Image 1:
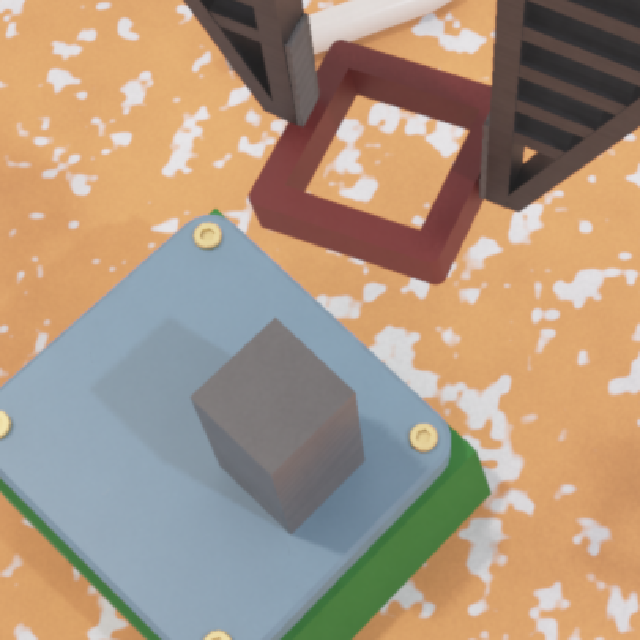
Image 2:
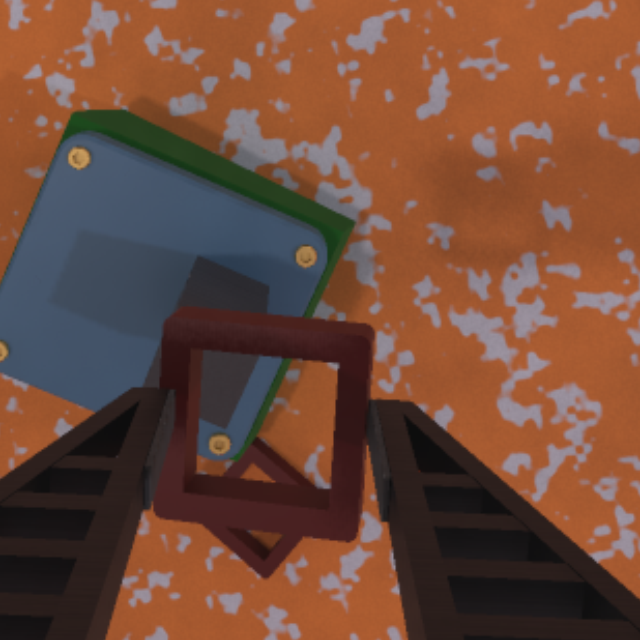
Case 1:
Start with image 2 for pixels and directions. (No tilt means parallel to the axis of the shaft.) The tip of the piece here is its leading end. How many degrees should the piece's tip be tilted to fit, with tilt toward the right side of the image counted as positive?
-10°
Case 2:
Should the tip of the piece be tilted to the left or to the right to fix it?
The tip should be tilted to the left.
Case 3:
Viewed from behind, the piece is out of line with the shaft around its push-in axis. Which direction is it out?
Counterclockwise
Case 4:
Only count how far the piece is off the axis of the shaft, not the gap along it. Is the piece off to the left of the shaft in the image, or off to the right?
It's off to the right.
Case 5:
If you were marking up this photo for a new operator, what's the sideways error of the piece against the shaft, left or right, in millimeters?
Right, 11.5 mm
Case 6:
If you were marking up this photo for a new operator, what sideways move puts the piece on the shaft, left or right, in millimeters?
Left, 11.5 mm
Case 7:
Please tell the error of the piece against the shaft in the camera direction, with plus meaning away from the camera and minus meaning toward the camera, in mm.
-19.3 mm
